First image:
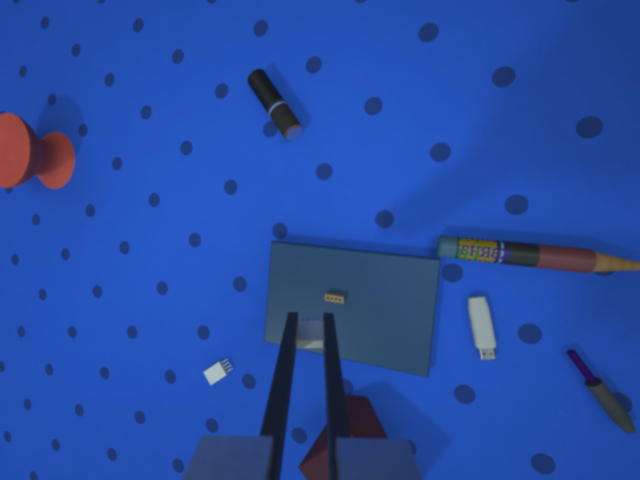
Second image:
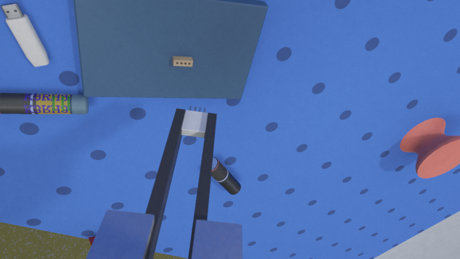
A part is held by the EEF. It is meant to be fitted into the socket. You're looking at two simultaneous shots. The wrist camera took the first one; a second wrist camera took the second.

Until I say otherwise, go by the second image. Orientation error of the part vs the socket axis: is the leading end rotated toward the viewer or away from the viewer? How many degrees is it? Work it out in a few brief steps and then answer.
Leading end at (197, 107)
20 mm back along its center line: (193, 128)
If it were straight, that would be at (205, 133)
The difference has a component of 6.2 px toward the viewer
At about 1.46 px/mm, that's 6.2 / 1.46 = 4.2 mm
Its back end leans asin(4.2 / 20) = 12° that way, so its leading end points away from the viewer
Answer: Away, 12 deg

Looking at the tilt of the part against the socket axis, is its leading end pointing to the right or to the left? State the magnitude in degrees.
Right, 14 deg

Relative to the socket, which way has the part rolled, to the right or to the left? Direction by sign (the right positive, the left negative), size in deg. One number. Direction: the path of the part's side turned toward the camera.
-3

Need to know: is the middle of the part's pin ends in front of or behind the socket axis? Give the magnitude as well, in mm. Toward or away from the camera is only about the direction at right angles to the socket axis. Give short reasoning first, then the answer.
The second image: leading end at (197, 107), socket at (183, 63)
The first image: leading end at (310, 318), socket at (333, 298)
Let g be the gap along the axis, d the offset away from the second image's camera, and s the offset to the right in the second image
s ≈ 1.1 mm
In the second image it looks 23.9 mm out along the axis: 0.55 g + 0.84 d = 23.9
In the first image it looks 14.4 mm out along the axis: 0.32 g - 0.47 d + 0.82 s = 14.4
Solving: g = 42.8 mm, d = 0.4 mm
Answer: Behind, 0.4 mm
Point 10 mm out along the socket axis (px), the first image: (329, 302)
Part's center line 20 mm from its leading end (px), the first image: (310, 339)
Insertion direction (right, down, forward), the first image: [0.30, -0.02, 0.96]
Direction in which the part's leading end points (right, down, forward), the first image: [0.01, -0.16, 0.99]
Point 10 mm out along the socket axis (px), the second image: (185, 72)
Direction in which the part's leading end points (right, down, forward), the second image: [0.01, -0.57, 0.82]
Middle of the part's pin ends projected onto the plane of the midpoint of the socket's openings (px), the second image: (185, 63)
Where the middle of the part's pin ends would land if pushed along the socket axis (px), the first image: (331, 298)
